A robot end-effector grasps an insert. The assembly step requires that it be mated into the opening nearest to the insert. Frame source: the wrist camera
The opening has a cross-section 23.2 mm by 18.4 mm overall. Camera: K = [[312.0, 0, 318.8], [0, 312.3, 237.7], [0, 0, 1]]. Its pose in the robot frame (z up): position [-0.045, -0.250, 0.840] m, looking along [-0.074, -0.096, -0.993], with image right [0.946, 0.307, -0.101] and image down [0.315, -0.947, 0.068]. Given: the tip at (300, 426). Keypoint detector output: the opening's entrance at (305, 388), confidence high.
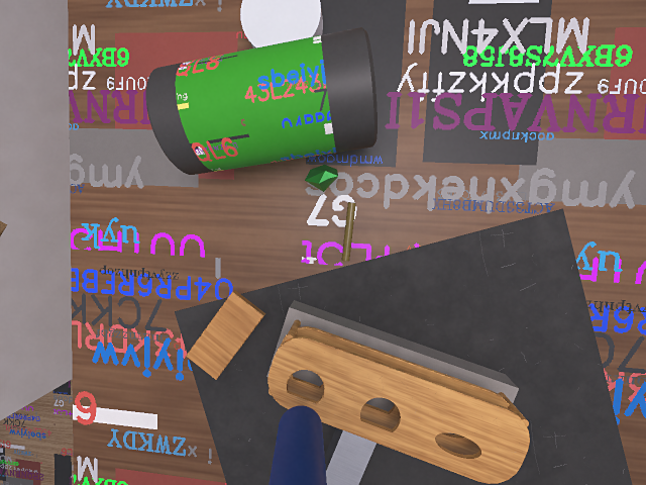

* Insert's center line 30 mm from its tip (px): (298, 467)
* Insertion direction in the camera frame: [0.10, -0.07, 0.99]
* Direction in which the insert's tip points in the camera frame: [-0.04, 0.03, 1.00]
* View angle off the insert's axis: 29 degrees
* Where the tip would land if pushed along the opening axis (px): (308, 393)
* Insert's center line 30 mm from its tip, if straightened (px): (288, 474)
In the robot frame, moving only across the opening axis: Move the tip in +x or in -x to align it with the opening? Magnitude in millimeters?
-x, 2.8 mm
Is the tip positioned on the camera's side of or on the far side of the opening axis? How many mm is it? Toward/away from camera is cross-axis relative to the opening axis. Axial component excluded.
Far side, 2.5 mm
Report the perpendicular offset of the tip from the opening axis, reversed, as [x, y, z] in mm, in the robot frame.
[-2.8, 2.3, 0.0]
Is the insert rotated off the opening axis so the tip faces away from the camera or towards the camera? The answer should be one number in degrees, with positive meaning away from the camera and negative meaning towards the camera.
8
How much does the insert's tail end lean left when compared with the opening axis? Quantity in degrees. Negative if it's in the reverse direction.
-6
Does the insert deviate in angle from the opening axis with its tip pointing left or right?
Left
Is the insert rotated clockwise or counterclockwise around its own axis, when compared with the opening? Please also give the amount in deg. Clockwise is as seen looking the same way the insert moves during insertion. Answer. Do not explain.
Counterclockwise, 16 degrees
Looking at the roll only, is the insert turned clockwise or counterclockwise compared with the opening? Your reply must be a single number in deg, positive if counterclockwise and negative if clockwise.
16
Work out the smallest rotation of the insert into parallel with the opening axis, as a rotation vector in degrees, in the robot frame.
[8, -6, 0]
